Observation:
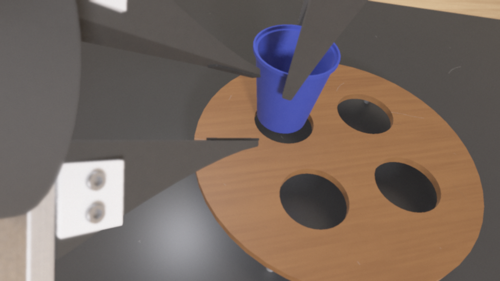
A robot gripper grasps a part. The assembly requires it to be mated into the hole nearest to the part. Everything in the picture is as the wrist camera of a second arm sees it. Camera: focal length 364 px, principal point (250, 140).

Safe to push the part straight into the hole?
Yes. It's lined up and straight, so push it straight in.

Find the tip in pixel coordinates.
(281, 115)

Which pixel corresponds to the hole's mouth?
(284, 120)

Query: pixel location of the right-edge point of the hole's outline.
(313, 127)

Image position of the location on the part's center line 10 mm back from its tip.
(284, 103)

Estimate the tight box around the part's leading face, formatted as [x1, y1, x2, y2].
[257, 98, 305, 133]

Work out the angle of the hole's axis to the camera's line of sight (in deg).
45°

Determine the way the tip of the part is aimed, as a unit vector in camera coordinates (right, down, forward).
[-0.10, 0.66, 0.75]

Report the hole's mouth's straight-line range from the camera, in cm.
22.9 cm

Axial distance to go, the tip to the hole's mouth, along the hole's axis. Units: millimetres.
4 mm

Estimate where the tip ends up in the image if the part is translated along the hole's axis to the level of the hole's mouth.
(280, 120)

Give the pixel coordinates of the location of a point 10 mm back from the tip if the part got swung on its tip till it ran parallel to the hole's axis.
(284, 103)
